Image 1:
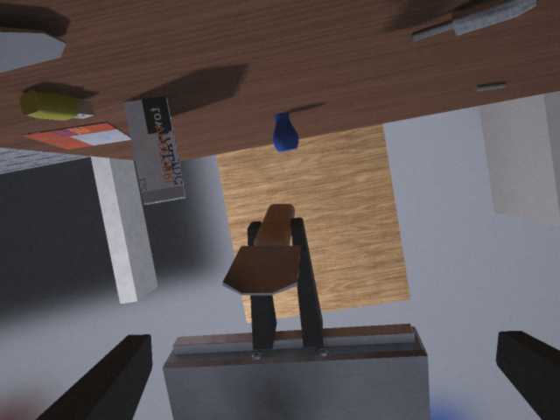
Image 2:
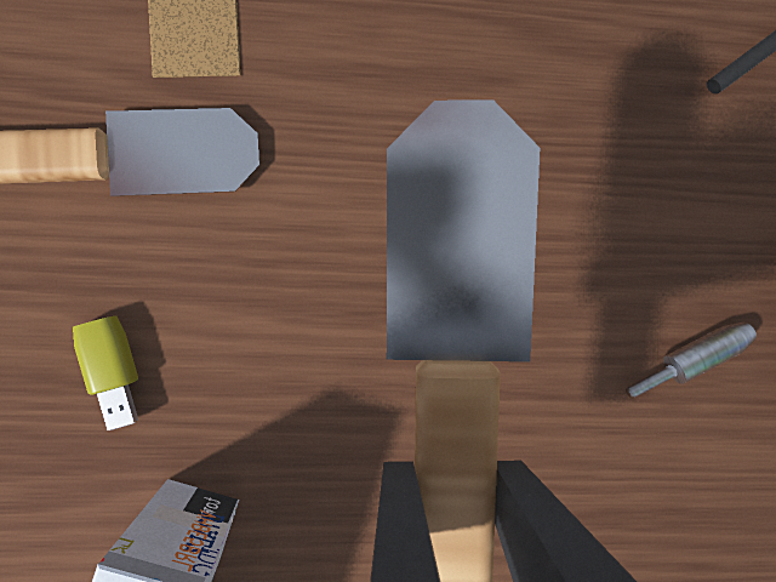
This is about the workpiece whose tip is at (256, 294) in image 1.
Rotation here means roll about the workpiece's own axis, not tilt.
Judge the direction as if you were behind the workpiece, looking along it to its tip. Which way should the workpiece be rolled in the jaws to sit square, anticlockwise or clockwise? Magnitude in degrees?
clockwise, 4°

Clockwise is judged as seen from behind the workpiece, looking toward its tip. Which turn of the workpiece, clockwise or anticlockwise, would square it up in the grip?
clockwise

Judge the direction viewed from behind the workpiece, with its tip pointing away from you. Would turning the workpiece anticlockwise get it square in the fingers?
no
